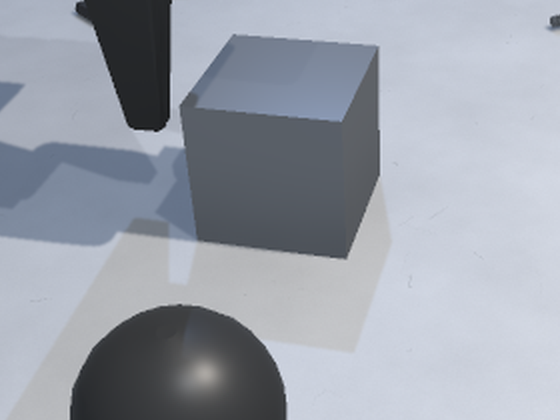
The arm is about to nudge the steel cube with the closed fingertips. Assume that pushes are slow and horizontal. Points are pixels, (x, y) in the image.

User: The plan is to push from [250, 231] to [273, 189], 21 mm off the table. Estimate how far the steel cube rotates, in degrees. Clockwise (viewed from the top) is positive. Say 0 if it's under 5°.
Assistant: 0
